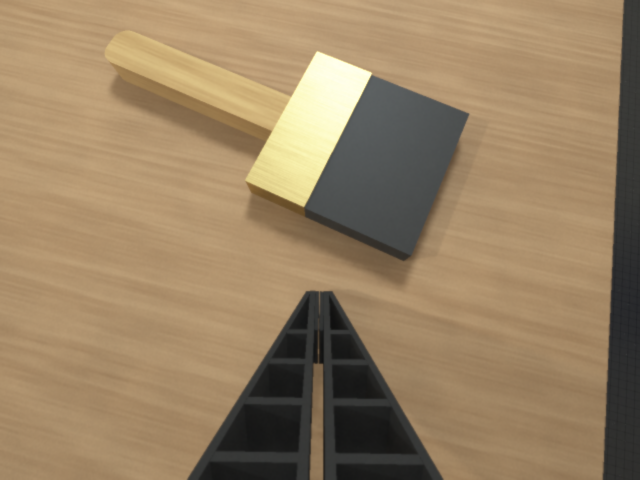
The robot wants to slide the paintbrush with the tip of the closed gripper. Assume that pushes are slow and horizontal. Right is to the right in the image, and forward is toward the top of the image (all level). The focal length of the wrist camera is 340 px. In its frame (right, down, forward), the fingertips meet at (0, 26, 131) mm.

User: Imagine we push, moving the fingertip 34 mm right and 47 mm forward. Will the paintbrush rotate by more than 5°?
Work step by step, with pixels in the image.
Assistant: The push goes from (319, 306) to (401, 192).
In the image, it goes mostly up.
The center of mass is at (307, 131).
The push's line passes right of the center of mass.
Pushing up, right of the center of mass, turns it counterclockwise.
Answer: Yes.

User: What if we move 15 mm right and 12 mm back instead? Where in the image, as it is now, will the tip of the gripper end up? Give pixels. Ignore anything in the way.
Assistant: (358, 338)
